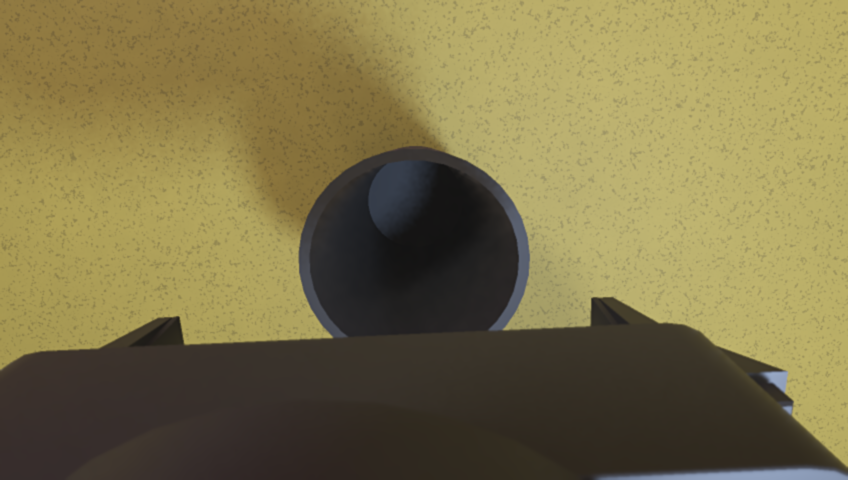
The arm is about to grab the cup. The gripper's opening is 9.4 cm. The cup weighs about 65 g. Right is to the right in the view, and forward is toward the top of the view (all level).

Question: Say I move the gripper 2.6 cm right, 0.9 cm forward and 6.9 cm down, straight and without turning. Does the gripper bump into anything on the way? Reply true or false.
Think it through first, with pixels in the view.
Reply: Path of the gripper's tip: (386, 320) to (472, 213)
Height above the table: 15.1 cm to 8.2 cm
After 5.8 cm, a finger hits the cup at (306, 248).
Answer: true
